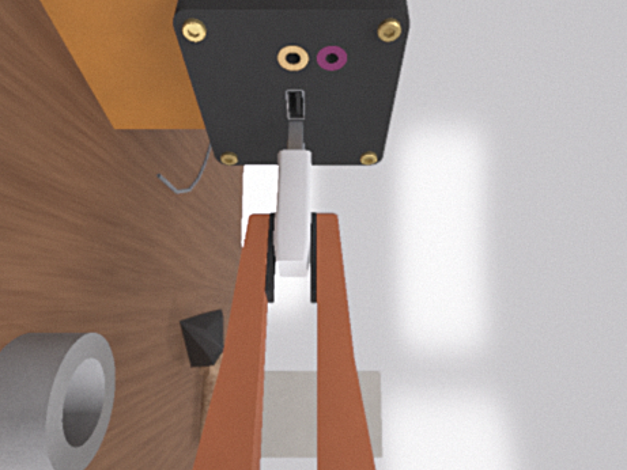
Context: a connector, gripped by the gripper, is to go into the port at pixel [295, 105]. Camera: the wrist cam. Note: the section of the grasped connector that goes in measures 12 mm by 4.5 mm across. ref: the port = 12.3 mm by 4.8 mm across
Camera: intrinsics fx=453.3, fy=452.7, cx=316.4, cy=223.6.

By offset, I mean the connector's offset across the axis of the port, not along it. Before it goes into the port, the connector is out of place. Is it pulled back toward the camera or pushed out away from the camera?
Pushed out
